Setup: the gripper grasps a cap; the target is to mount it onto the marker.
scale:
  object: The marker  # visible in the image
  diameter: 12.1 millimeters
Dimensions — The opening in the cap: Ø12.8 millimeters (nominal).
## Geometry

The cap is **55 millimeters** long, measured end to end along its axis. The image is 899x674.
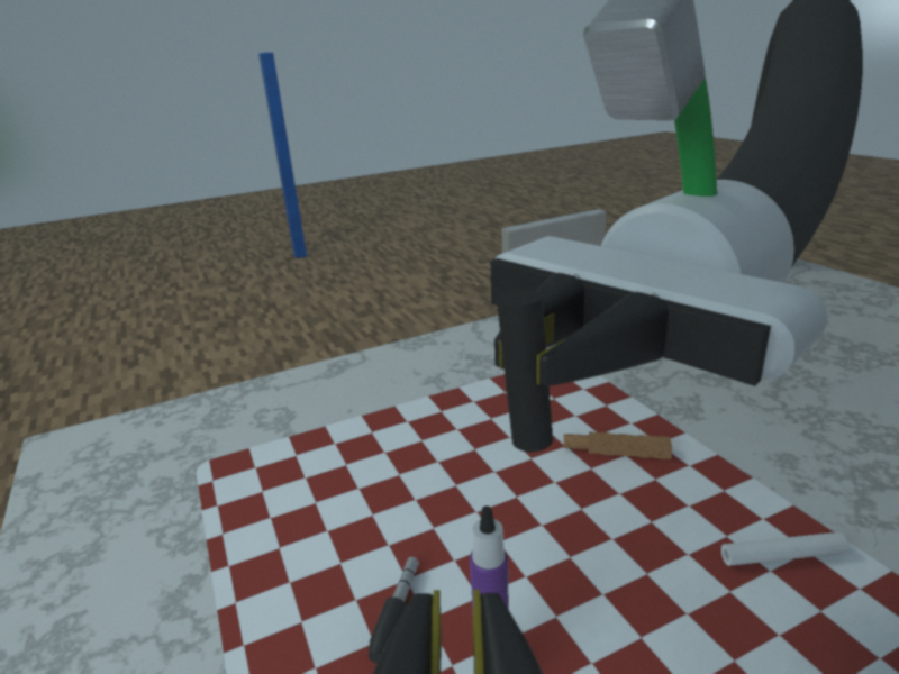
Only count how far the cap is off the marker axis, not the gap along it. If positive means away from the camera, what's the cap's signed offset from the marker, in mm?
+11 mm

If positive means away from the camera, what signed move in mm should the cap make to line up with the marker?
-11 mm

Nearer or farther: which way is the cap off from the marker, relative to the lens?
Farther

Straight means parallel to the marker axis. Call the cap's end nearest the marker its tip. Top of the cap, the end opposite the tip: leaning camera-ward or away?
Away

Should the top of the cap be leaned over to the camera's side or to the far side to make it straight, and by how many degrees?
To the camera's side, 2 degrees.

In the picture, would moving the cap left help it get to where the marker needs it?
Yes

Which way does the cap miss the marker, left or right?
right

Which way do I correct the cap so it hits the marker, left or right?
left

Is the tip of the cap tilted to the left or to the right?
The tip is tilted to the right.

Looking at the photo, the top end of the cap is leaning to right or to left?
left

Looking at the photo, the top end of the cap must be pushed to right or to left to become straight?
right
